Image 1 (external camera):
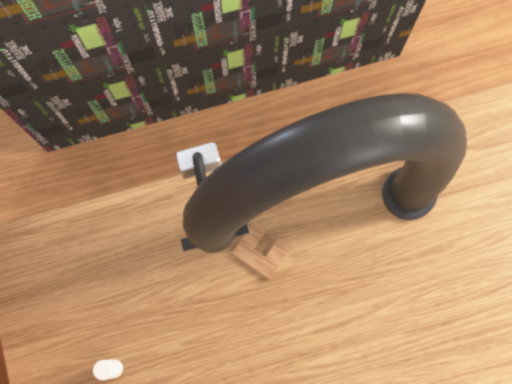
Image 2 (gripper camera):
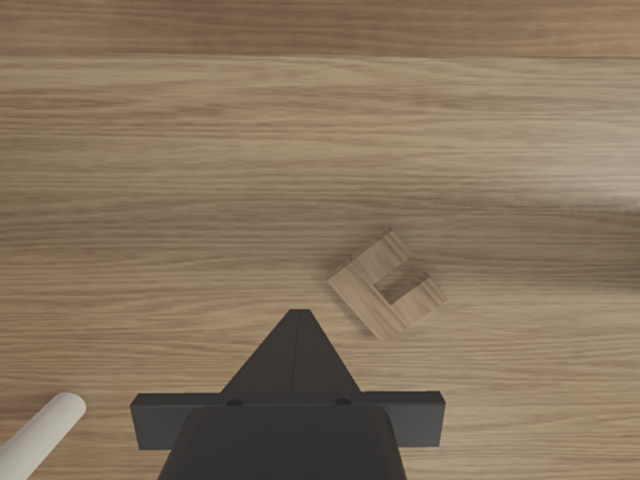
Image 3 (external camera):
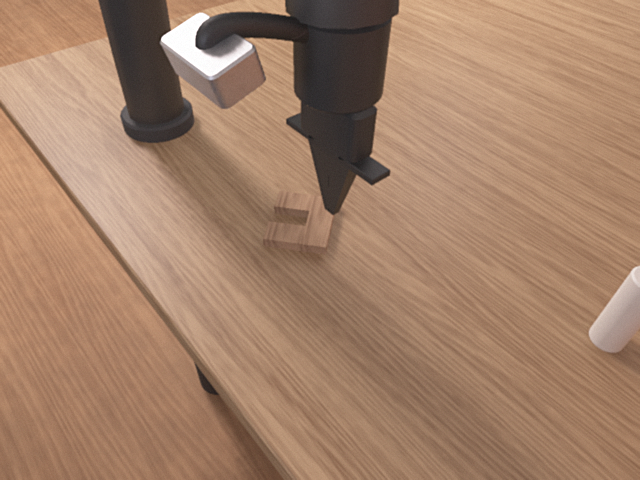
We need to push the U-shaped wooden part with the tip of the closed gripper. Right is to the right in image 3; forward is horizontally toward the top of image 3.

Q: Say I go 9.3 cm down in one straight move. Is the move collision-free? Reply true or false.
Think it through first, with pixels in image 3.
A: Path of the gripper's tip: (331, 211) to (327, 279)
Height above the table: 7.8 cm to -1.5 cm
After 7.9 cm, a finger hits the table at (330, 269).
Answer: false
